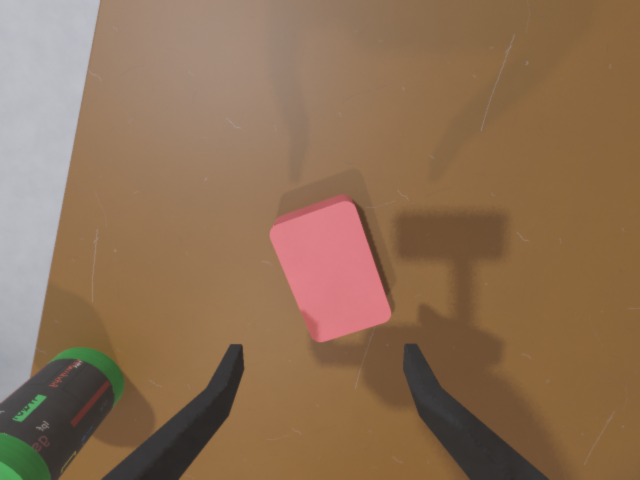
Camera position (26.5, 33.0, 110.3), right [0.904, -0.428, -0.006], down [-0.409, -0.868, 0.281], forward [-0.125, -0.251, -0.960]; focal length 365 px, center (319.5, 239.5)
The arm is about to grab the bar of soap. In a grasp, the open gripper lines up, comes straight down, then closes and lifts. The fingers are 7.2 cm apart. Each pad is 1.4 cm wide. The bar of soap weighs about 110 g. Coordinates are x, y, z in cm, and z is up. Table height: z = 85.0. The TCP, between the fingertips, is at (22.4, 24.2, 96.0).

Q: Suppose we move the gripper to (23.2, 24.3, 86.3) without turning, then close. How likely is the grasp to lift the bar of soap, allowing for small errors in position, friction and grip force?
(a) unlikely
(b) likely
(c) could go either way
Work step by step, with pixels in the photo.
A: Open fingertips: (281, 271) and (384, 271)
Their height above the table: 1.3 cm
Way in: clear.
The fingers overlap it by 1.3 cm from their tips.
Width at the pads: 6.5 cm
Once gripped, the pads press on it about 20° from head-on.
Weight: about 110 g
Center of mass: (331, 268), 0.2 cm horizontally from the middle of where it's gripped
The pads can hold that.
Answer: b
